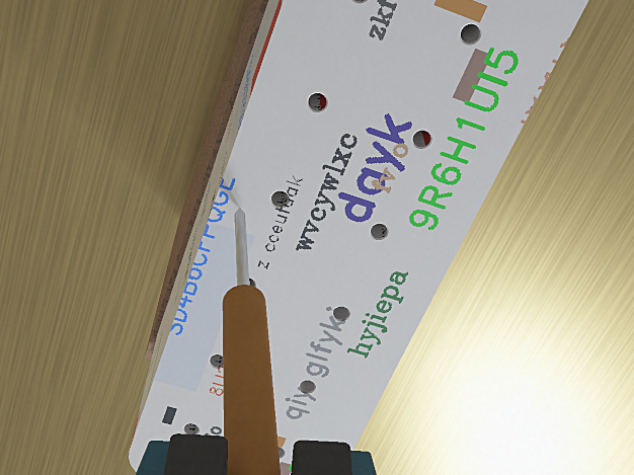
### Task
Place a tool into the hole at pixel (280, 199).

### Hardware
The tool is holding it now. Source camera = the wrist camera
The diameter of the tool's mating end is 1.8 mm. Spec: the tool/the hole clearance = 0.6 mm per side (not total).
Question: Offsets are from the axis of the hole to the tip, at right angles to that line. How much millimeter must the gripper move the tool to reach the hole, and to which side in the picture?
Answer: 7 mm to the right
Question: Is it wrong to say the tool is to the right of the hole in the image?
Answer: Yes
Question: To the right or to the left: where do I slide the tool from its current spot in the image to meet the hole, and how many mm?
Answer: To the right, 7 mm
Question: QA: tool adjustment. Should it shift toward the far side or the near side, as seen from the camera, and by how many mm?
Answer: Near side, 2 mm
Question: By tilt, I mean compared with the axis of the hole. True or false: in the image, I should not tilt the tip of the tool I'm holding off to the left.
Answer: True
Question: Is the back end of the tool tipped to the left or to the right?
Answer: right
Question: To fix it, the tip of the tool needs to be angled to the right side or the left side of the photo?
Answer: It needs to be angled to the right side.
